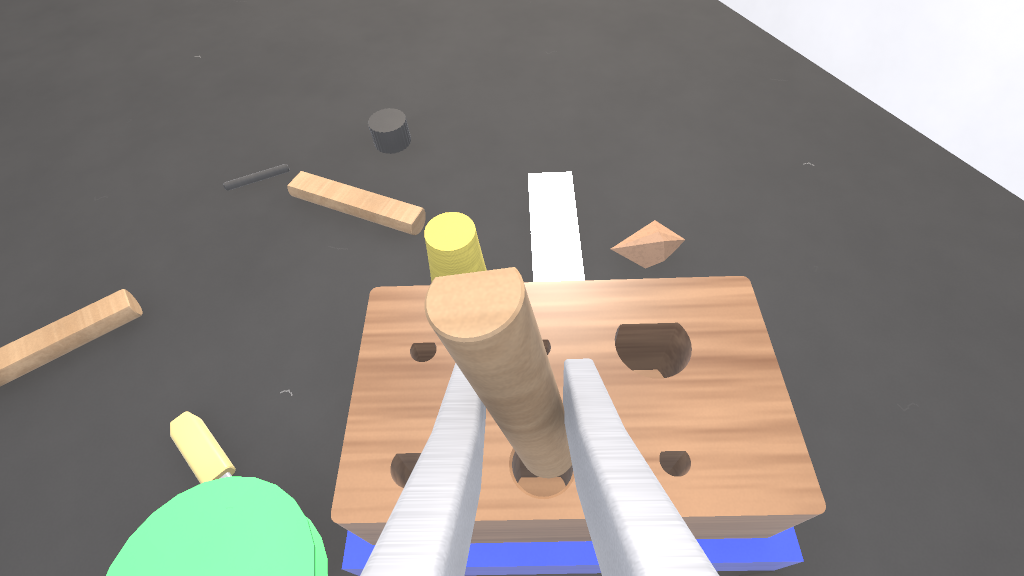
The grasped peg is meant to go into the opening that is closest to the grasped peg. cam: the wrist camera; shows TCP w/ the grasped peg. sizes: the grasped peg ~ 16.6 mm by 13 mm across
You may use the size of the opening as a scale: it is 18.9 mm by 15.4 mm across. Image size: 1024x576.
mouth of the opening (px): (542, 463)
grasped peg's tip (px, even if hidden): (548, 449)
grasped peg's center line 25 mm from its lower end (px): (534, 421)
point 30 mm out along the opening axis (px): (544, 430)
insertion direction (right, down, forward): [0.04, 0.57, 0.82]
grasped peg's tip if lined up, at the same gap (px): (542, 456)
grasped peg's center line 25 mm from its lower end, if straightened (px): (550, 419)
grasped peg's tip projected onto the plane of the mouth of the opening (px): (547, 457)

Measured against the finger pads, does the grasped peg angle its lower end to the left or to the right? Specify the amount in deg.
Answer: 11° right

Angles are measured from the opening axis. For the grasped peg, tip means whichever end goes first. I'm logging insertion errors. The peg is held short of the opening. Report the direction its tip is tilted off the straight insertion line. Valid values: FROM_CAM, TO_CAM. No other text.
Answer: FROM_CAM

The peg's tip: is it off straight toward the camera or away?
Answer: Away, by 2°.

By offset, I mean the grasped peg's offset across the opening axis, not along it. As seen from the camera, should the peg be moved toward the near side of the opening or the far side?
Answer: near

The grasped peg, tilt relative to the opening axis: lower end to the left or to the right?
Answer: right

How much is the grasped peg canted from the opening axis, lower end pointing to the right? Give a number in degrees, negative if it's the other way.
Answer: +9
